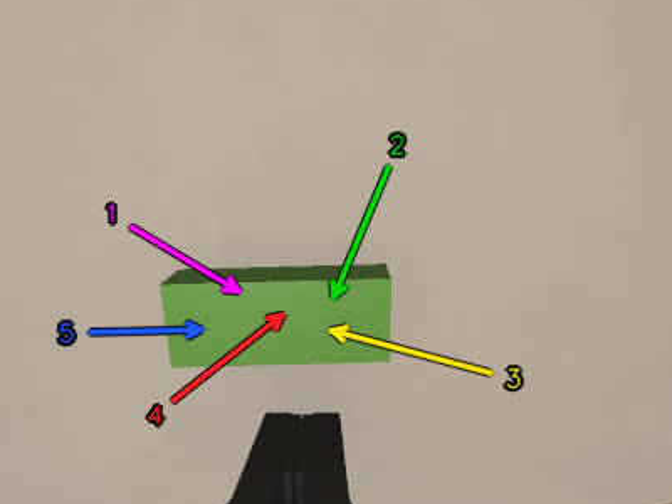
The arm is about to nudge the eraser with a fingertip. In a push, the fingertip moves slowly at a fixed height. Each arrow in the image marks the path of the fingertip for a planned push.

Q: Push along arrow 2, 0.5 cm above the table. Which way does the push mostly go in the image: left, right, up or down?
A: down

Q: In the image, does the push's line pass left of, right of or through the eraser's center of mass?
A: Right of it

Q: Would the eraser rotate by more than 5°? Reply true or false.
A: true
